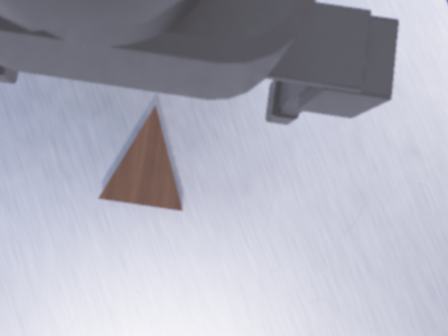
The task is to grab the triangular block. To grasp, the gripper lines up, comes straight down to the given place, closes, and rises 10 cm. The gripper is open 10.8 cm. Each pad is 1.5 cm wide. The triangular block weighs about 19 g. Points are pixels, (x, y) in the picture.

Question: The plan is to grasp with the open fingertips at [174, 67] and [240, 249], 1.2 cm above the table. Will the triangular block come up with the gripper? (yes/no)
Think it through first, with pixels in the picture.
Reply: Way in: clear.
Between the pads: nothing. They close 1.0 cm to the side of it.
Answer: no
